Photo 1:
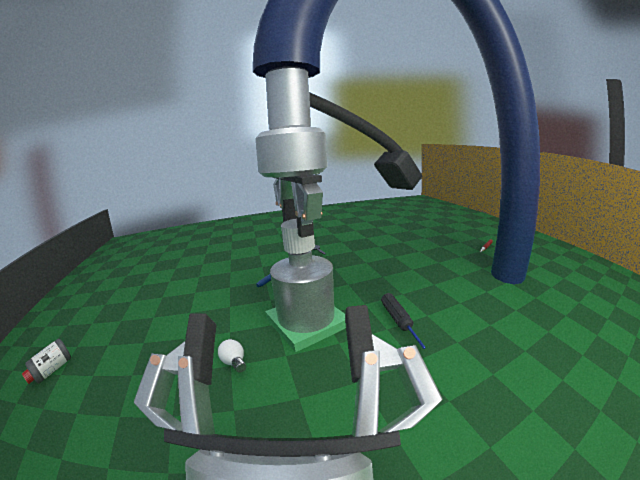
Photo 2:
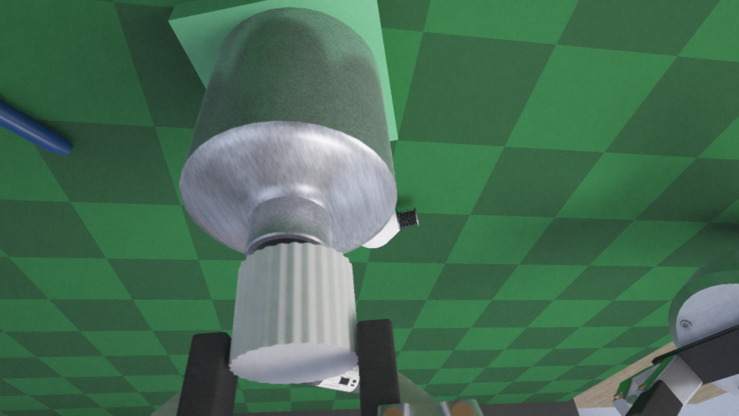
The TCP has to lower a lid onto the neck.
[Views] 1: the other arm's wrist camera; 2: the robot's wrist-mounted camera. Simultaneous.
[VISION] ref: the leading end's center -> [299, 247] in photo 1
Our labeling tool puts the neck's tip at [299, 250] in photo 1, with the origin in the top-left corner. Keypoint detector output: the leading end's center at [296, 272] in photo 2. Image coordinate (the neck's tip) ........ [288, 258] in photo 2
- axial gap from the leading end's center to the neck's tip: 4.6 mm
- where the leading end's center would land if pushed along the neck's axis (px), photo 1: [299, 251]

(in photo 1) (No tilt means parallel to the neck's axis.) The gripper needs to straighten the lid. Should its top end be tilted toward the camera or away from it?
away

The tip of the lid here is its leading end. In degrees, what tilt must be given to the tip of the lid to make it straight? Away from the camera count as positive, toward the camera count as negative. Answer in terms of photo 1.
-2°

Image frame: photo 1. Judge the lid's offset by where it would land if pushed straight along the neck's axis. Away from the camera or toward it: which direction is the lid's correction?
Away from the camera.

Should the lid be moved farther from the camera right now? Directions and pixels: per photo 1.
Yes
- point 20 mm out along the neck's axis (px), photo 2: [284, 322]
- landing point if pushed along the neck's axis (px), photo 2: [297, 259]

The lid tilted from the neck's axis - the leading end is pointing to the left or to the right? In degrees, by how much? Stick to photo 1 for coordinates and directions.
right, 1 degree

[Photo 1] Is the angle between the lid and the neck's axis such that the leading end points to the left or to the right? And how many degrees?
right, 1 degree
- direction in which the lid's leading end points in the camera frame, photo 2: [-0.10, -0.79, 0.60]
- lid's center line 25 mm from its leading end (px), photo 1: [296, 224]
